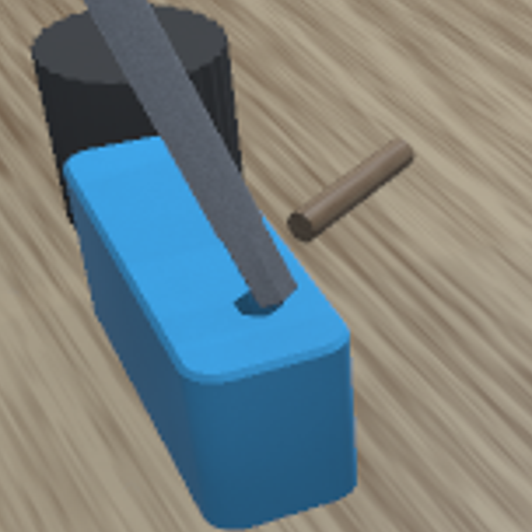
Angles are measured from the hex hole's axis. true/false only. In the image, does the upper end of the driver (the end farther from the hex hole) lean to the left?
true
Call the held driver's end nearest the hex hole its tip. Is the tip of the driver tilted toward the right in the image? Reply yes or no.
yes
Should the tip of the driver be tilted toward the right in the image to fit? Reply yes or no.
no
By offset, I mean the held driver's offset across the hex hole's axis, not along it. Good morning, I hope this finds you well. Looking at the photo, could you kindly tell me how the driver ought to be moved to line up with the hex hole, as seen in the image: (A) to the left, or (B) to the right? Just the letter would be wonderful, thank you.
A
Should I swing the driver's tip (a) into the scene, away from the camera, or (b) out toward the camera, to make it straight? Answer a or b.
a
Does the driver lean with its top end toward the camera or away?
away
